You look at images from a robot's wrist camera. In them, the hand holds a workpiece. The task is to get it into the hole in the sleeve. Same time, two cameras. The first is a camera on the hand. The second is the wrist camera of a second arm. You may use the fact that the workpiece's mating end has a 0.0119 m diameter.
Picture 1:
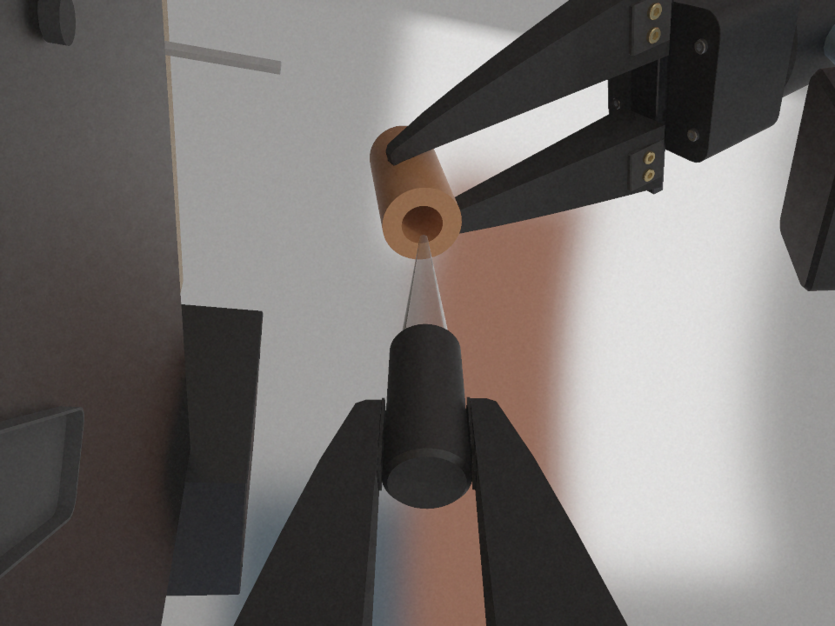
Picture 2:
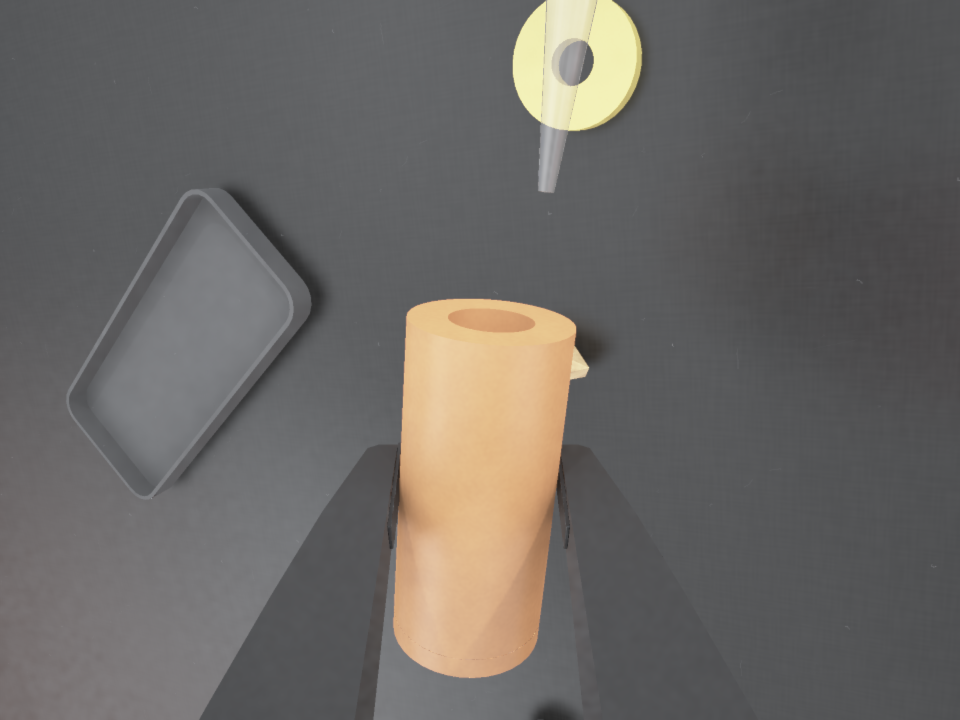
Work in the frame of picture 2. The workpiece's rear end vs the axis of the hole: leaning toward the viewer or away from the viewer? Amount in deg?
away, 8°
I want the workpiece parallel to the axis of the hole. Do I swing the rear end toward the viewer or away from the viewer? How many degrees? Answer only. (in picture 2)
toward, 8°
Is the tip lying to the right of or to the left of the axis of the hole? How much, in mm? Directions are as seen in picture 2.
right, 6.3 mm
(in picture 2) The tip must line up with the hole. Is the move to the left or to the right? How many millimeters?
left, 6.3 mm
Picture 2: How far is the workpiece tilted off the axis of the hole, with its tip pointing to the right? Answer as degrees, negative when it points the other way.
-2
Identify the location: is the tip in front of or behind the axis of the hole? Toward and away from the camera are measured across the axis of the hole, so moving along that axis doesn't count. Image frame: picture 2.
behind
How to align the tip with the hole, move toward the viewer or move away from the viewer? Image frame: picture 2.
toward
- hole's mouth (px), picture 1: [422, 224]
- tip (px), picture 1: [423, 238]
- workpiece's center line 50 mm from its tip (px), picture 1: [425, 342]
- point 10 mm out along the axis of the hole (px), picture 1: [426, 239]
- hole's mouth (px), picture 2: [491, 319]
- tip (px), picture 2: [545, 192]
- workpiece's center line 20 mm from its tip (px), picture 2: [565, 47]
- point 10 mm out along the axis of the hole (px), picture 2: [497, 255]
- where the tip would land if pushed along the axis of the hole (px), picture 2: [532, 321]
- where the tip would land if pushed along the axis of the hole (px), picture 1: [414, 208]
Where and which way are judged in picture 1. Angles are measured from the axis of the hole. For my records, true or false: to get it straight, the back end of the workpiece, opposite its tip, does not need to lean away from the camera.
False
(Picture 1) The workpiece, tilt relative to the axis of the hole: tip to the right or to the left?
right
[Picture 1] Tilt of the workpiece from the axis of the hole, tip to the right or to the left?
right
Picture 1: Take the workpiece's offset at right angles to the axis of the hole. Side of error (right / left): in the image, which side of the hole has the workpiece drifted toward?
Left
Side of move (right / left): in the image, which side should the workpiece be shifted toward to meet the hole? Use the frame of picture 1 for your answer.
Right
